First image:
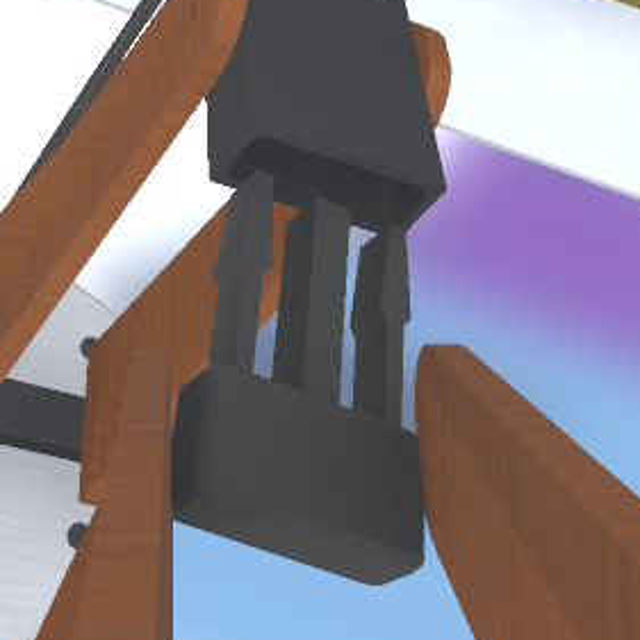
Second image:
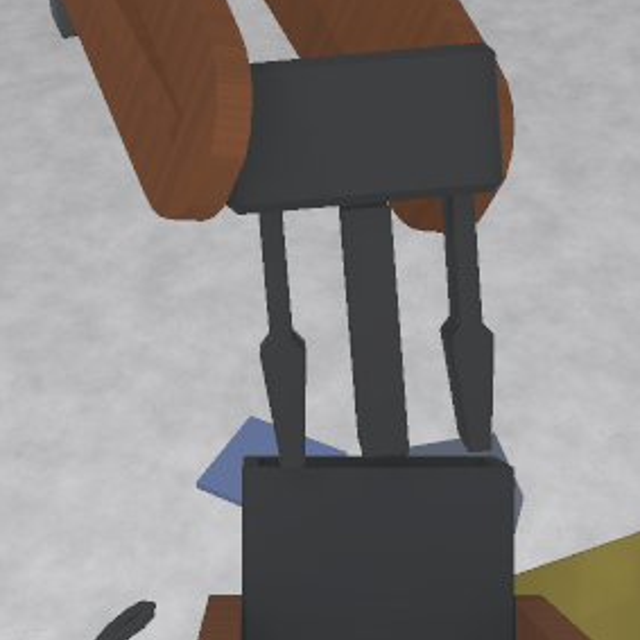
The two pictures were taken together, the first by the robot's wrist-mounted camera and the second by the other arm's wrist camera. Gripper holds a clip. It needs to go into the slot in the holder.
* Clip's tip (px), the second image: (383, 449)
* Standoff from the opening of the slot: 1.7 mm
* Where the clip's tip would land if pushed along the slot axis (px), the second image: (383, 466)
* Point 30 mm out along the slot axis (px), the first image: (356, 398)

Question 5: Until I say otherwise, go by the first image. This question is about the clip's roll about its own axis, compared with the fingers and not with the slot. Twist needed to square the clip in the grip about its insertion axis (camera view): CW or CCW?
CCW

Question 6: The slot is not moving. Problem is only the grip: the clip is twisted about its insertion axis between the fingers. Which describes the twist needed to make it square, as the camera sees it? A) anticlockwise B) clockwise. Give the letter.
A
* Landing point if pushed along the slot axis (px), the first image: (317, 203)
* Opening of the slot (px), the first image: (328, 183)

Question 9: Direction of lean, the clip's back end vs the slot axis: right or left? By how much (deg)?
Left, 10°

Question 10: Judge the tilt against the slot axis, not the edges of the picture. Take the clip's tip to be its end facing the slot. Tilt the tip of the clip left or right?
Left

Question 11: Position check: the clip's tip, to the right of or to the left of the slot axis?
Left

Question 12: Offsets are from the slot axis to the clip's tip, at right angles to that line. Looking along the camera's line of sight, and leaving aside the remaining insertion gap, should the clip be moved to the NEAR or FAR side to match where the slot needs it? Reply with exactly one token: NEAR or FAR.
NEAR

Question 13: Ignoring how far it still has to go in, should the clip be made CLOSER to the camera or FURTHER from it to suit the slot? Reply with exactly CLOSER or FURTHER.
CLOSER
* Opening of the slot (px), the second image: (373, 461)

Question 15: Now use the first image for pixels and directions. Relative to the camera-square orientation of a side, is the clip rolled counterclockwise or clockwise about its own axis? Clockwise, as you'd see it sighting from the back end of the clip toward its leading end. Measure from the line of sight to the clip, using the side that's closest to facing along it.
Clockwise

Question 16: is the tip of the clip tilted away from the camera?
no

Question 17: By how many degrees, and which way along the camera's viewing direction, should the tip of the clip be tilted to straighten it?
5° away from the camera
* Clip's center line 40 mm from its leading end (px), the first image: (293, 533)
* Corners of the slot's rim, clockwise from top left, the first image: (256, 133), (432, 191), (394, 230), (222, 176)
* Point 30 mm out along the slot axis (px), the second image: (372, 186)

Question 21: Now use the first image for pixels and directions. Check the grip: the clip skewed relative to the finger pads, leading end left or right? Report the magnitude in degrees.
Right, 9°
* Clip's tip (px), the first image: (318, 213)
